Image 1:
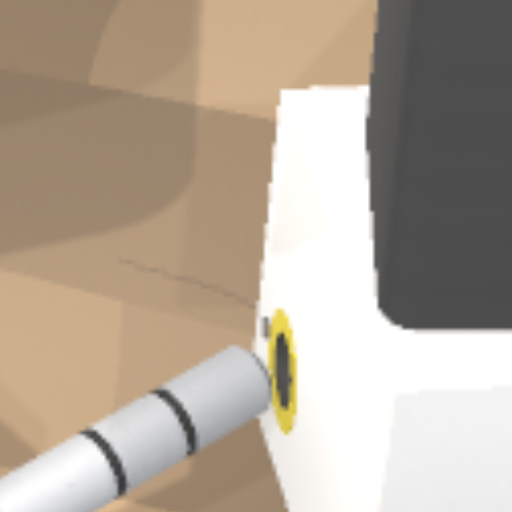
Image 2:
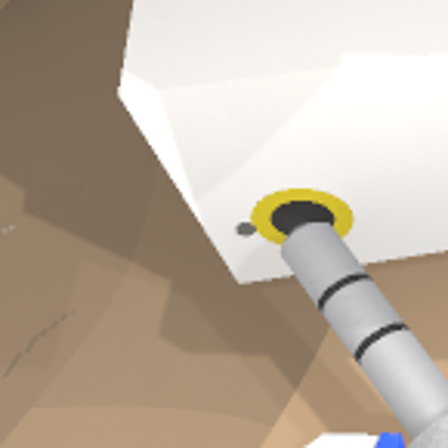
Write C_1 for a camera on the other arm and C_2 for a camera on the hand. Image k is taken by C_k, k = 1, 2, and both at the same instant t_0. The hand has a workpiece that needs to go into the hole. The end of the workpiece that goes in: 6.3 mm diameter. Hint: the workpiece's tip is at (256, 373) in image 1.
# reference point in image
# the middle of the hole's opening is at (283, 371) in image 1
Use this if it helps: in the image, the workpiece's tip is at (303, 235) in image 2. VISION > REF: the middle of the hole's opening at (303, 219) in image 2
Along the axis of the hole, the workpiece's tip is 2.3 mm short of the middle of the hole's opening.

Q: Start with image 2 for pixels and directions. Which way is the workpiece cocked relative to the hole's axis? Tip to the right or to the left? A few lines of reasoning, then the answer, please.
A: Tip at (303, 235)
20 mm back along its center line: (398, 366)
If it were straight, that would be at (300, 388)
The difference has a component of 98.5 px to the right
At about 10.16 px/mm, that's 98.5 / 10.16 = 9.7 mm
Its tail end leans asin(9.7 / 20) = 29° that way, so its tip points to the left
Final answer: left

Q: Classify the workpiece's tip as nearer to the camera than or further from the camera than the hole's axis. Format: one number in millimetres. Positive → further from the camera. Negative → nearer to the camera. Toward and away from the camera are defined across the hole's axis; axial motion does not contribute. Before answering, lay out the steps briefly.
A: Image 2: tip at (303, 235), hole at (303, 219)
Image 1: tip at (256, 373), hole at (283, 371)
Let g be the gap along the axis, d the offset away from image 2's camera, and s the offset to the right in image 2
s ≈ 0.0 mm
In image 2 it looks 1.9 mm out along the axis: 0.77 g + 0.63 d = 1.9
In image 1 it looks 2.3 mm out along the axis: 0.98 g + 0.18 d - 0.12 s = 2.3
Solving: g = 2.3 mm, d = 0.2 mm
Final answer: +0.2
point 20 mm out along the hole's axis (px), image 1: (53, 383)
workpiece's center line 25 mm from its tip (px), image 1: (22, 509)
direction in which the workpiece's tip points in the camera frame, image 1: [0.80, -0.44, 0.41]
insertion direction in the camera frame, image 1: [0.99, -0.05, 0.16]
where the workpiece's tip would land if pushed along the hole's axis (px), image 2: (303, 219)
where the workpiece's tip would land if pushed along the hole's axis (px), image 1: (283, 372)

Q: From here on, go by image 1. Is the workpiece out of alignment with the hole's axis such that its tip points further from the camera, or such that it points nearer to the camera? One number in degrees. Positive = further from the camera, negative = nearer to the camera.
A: +17
